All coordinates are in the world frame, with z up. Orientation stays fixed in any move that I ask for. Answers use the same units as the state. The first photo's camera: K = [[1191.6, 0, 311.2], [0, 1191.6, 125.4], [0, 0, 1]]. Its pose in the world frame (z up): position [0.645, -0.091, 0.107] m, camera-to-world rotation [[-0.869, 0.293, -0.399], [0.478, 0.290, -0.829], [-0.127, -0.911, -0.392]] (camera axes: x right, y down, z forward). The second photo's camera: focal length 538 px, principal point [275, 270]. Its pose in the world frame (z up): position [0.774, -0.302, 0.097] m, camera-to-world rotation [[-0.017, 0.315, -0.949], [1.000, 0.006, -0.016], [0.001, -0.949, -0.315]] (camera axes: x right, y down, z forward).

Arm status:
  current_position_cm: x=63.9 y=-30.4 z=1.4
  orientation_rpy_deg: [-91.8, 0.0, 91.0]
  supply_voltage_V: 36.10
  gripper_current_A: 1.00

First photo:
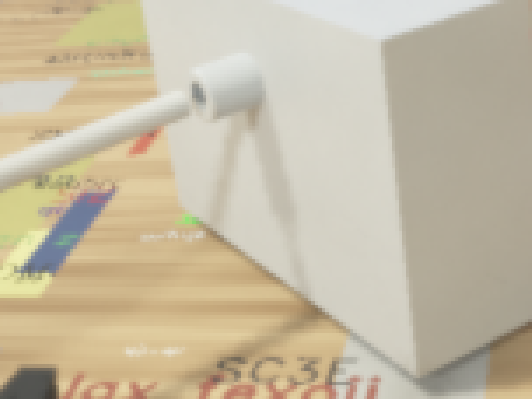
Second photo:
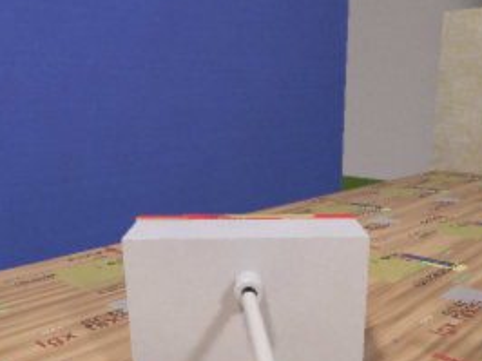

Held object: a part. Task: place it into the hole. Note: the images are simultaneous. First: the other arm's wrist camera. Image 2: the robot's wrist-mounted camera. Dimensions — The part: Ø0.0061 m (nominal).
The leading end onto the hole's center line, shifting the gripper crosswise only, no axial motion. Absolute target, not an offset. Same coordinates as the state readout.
x=63.9 y=-30.4 z=1.4
